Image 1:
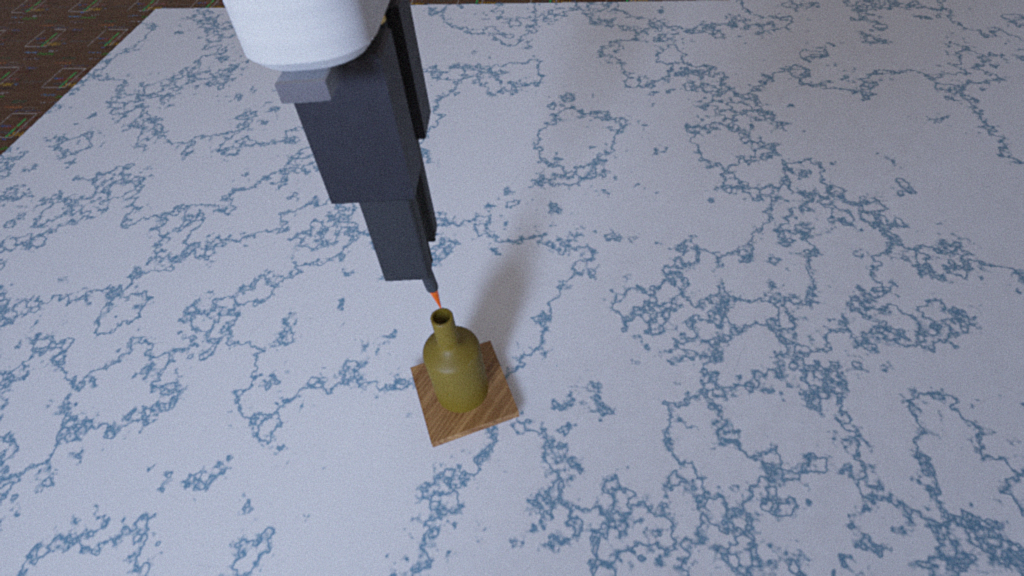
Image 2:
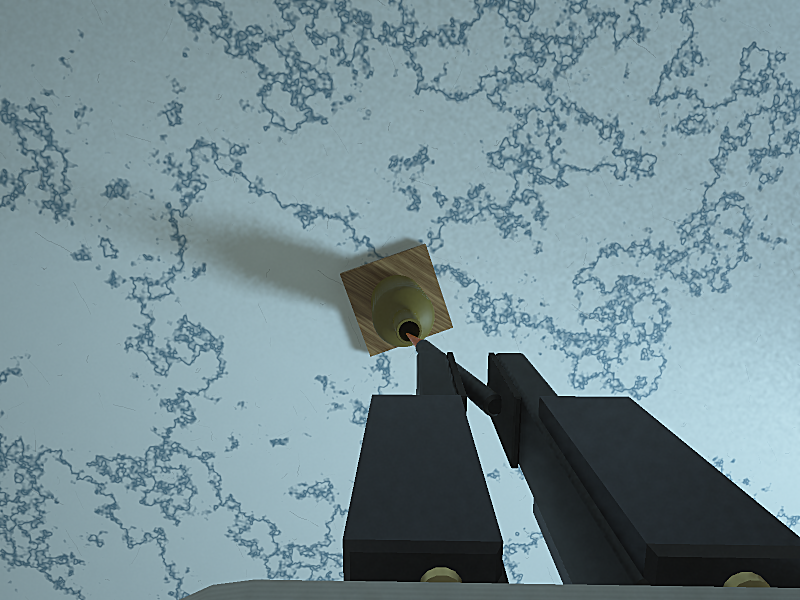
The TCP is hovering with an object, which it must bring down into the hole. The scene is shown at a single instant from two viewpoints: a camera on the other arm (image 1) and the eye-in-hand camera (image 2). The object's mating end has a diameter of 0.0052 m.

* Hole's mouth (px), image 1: (441, 316)
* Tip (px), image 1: (440, 307)
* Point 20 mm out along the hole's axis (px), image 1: (435, 294)
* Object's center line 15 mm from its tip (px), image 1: (435, 294)
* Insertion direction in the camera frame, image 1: [0.08, 0.63, 0.77]
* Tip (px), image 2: (407, 333)
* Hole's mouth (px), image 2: (409, 331)
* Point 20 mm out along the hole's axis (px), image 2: (413, 342)
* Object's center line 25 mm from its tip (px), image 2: (424, 348)
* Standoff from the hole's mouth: 6.5 mm
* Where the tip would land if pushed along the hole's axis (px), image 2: (405, 330)
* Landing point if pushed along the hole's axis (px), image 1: (442, 314)
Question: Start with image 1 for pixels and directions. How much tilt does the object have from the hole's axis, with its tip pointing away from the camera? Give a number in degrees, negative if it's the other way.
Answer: 11
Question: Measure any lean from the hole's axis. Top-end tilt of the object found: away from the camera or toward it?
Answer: The top end is tilted 11° toward the camera.
